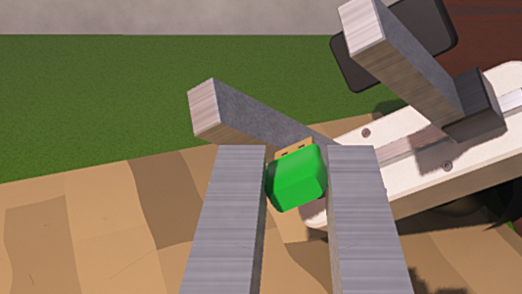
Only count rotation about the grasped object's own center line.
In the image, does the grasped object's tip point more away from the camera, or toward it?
away

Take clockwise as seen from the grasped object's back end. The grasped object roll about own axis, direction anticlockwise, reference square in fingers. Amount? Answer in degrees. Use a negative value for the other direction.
+25.0
